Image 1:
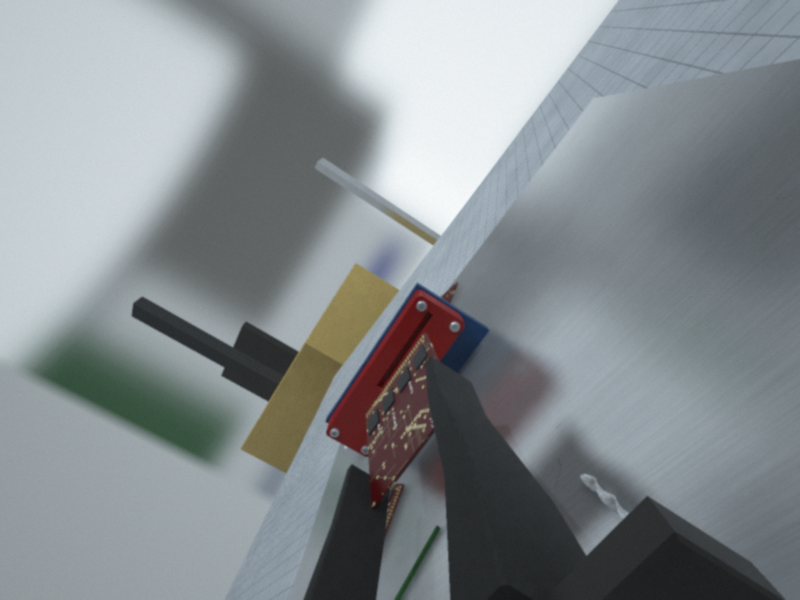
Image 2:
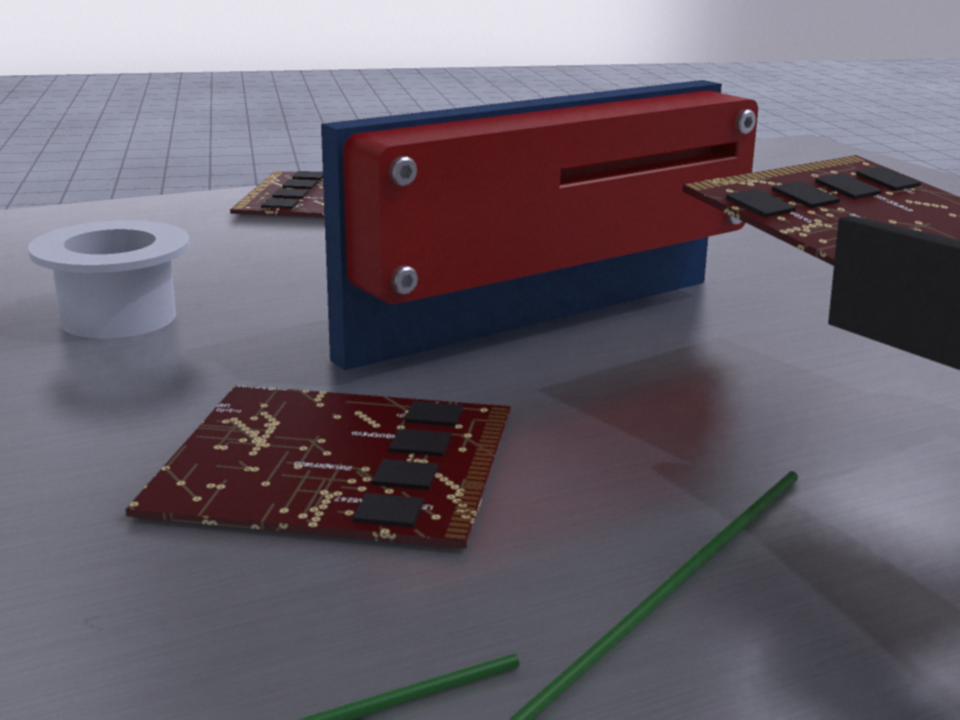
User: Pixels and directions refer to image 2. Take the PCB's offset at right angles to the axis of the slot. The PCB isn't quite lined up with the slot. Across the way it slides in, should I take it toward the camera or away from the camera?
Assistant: away

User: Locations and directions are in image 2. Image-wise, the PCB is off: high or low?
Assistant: High

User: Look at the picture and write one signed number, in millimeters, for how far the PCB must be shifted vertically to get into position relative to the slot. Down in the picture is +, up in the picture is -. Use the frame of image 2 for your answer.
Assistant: +5.2 mm

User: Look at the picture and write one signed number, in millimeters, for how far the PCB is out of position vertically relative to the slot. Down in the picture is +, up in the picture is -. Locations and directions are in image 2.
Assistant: -5.2 mm

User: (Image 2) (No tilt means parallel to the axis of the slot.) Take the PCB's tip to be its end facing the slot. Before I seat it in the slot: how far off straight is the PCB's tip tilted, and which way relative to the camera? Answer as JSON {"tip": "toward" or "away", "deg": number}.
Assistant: {"tip": "toward", "deg": 3}

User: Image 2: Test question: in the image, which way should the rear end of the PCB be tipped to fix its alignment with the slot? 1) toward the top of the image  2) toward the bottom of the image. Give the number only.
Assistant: 1

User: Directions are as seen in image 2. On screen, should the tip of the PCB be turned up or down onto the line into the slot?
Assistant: down

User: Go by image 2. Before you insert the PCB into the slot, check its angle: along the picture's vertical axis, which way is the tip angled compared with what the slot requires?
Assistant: Up
